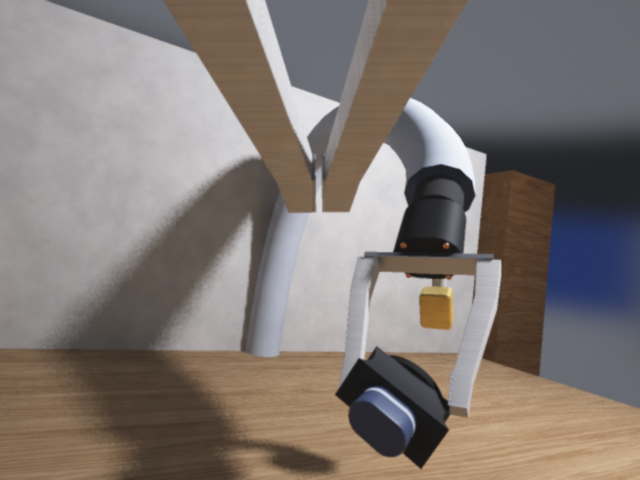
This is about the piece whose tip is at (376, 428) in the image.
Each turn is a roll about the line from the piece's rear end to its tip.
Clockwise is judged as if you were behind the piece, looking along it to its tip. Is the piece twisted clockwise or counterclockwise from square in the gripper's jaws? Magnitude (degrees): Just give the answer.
Counterclockwise, 31.8°

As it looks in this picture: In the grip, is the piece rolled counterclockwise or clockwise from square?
Clockwise

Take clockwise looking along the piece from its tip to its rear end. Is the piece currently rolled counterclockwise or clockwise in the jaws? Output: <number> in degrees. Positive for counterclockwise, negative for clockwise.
-31.8
